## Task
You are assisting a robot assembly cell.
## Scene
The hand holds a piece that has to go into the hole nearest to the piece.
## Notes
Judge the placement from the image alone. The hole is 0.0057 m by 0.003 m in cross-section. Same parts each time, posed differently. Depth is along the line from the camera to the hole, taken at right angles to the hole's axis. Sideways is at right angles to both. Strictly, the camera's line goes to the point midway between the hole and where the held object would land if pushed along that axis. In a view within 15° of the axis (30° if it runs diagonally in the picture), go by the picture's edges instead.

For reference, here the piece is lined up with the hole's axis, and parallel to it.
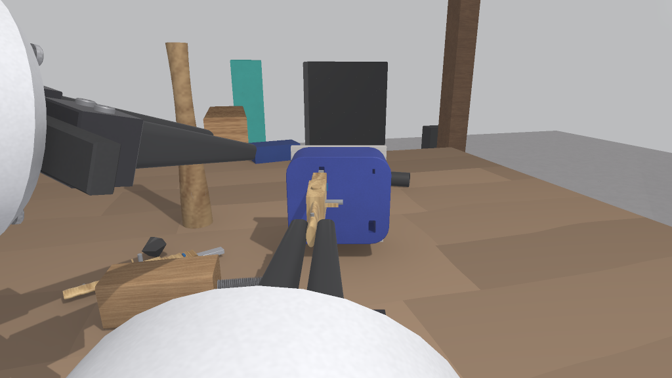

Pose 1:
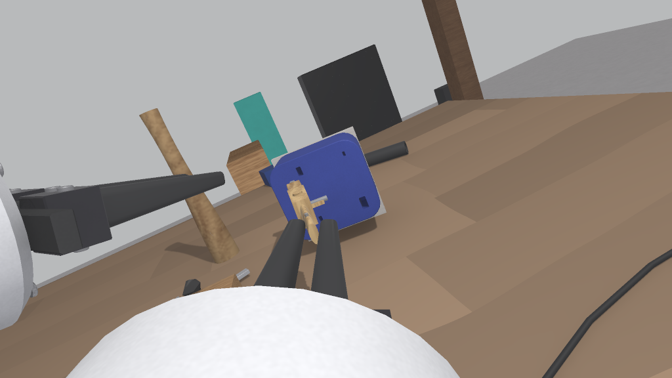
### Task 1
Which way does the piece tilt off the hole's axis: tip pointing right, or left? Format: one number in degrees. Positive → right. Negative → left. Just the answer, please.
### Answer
-9
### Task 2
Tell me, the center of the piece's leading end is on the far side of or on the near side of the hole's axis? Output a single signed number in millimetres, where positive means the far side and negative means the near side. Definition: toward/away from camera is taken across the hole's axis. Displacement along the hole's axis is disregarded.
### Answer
1.2
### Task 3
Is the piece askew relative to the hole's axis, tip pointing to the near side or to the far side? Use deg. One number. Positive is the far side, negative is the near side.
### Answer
9
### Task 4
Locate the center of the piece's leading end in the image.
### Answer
[293, 185]
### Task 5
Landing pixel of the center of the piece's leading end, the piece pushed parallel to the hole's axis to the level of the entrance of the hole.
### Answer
[298, 172]
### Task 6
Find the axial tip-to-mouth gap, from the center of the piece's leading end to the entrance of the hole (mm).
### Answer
26.5 mm

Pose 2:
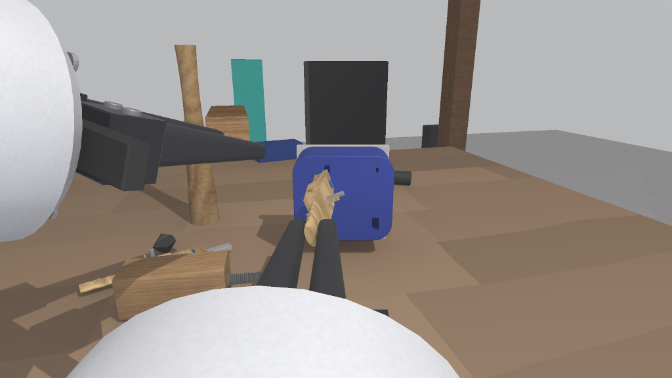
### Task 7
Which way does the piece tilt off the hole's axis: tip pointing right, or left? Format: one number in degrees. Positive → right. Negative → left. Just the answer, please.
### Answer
2
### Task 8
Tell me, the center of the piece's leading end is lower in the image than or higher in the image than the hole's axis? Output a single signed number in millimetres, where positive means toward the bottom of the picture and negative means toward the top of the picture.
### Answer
-1.3
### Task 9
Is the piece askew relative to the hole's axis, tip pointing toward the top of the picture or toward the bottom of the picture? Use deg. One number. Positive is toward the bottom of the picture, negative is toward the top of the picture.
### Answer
0
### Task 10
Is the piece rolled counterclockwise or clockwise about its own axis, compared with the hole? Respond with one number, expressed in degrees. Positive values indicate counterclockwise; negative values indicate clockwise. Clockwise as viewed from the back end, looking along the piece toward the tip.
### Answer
22
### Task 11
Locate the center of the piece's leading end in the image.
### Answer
[326, 174]
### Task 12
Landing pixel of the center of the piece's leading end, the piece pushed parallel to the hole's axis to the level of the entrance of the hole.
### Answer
[327, 167]
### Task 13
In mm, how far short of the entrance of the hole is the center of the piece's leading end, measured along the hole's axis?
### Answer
Hard to tell from nearly end-on: roughly 5 to 29 mm. A side view would settle it.

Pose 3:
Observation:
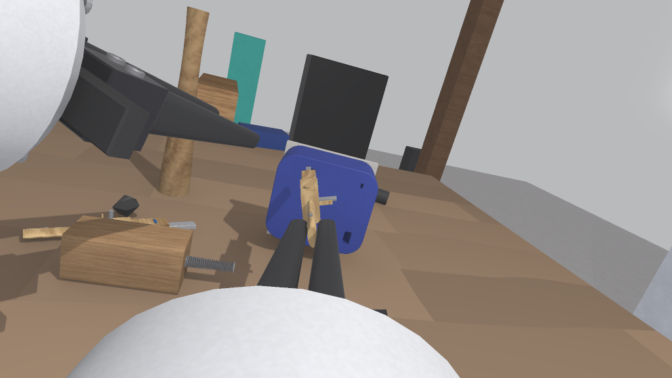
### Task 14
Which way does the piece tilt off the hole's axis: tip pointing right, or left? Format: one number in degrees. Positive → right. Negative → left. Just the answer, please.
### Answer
-5
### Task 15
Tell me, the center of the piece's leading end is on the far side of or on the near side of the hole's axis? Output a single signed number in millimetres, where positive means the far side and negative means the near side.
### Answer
-3.3
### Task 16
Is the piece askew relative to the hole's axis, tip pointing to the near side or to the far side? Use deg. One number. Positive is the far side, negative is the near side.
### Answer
0
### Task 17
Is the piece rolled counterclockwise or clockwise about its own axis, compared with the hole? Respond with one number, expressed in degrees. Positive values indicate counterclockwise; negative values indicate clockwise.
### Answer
18
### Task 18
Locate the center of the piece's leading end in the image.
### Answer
[308, 171]
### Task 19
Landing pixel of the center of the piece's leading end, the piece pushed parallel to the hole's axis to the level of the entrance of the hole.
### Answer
[310, 167]
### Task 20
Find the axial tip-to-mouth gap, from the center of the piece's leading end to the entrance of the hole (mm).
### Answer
9.7 mm

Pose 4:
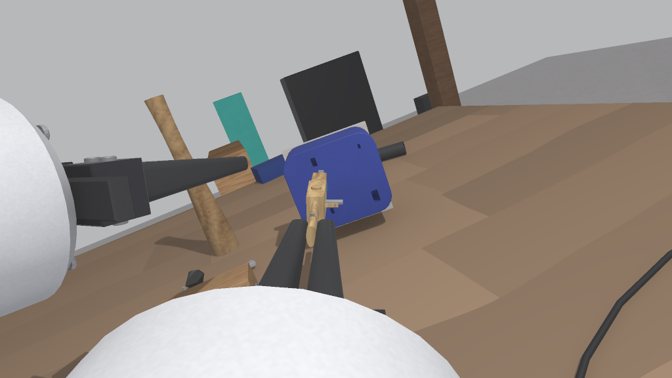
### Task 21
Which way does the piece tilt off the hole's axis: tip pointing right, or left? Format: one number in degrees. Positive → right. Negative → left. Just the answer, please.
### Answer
3
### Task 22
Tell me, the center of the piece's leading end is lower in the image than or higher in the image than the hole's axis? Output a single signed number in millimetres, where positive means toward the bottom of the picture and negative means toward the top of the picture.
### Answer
0.9
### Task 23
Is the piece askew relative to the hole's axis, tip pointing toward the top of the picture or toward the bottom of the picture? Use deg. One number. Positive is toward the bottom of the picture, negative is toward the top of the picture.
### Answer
-1
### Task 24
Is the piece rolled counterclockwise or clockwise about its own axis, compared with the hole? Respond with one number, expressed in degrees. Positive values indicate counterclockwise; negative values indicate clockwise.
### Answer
-19
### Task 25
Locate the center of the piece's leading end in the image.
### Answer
[321, 174]
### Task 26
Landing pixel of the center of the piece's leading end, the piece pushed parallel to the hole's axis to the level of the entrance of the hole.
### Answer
[320, 163]
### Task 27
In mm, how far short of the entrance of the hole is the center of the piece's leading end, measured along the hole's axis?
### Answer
Hard to tell from nearly end-on: roughly 17 to 42 mm. A side view would settle it.

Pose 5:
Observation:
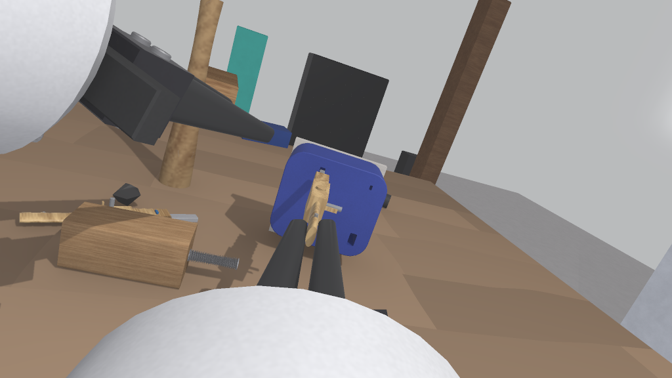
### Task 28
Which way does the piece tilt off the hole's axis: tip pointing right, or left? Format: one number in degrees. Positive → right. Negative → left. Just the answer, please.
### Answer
0
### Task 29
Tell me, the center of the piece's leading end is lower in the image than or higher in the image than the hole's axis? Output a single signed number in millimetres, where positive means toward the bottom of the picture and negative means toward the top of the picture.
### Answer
-0.1
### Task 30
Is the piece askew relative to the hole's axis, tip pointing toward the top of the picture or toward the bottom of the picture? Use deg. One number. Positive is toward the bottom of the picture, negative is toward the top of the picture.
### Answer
0
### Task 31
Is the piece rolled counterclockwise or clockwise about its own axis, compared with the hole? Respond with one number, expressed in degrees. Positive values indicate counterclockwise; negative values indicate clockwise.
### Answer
0
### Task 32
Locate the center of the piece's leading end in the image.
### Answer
[321, 174]
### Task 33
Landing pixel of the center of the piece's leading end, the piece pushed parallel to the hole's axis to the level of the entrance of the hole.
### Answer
[321, 172]
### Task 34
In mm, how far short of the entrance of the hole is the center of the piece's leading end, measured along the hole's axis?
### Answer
Hard to tell from nearly end-on: roughly 0 to 19 mm. A side view would settle it.
